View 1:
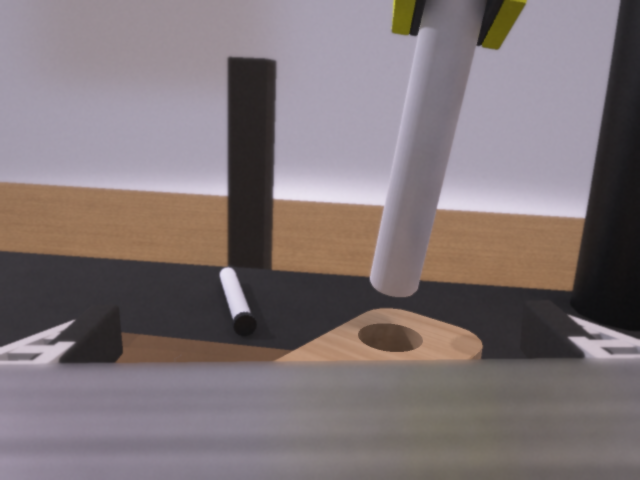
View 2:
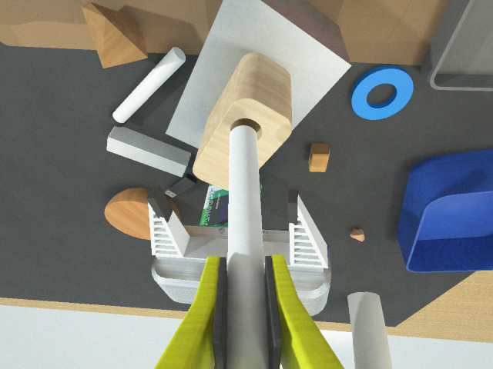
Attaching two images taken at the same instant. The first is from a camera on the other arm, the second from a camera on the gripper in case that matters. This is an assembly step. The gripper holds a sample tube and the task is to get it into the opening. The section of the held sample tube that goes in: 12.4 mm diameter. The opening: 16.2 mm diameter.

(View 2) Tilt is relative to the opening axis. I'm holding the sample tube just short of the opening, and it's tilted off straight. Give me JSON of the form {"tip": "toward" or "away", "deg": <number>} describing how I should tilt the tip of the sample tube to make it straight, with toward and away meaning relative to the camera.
{"tip": "away", "deg": 7}

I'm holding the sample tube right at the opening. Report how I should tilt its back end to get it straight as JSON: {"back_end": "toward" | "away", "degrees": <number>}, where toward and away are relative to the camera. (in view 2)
{"back_end": "toward", "degrees": 7}

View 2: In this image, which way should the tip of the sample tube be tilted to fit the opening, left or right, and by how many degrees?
Right, 7 degrees

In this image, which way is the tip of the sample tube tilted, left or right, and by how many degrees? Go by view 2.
Left, 7 degrees

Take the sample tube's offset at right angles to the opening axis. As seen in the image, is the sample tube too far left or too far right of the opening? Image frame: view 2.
Too far left

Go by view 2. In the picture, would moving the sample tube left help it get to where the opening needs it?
No

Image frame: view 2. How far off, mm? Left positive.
1.2 mm

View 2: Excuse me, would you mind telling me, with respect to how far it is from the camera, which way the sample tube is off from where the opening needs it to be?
Too near the camera
